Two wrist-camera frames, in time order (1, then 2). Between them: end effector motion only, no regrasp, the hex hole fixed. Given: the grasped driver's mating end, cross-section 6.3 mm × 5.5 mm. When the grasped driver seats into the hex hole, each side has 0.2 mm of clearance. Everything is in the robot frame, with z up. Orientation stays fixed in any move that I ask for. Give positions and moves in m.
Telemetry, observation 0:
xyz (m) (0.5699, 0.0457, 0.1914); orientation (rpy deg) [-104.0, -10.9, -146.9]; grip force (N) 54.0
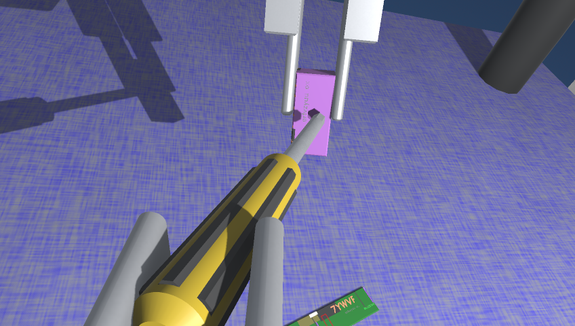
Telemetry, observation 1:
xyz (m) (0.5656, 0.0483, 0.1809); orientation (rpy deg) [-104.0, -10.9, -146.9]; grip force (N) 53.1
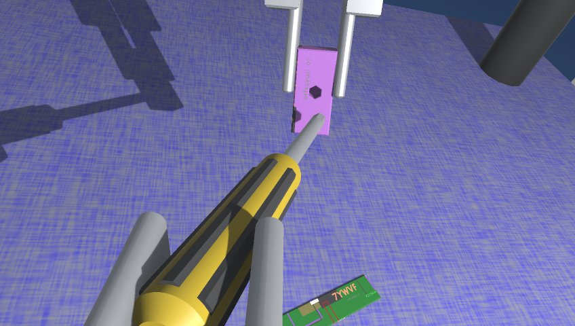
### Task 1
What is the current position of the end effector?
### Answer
(0.5656, 0.0483, 0.1809)
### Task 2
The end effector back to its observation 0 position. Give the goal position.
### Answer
(0.5699, 0.0457, 0.1914)
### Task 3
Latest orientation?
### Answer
[-104.0, -10.9, -146.9]
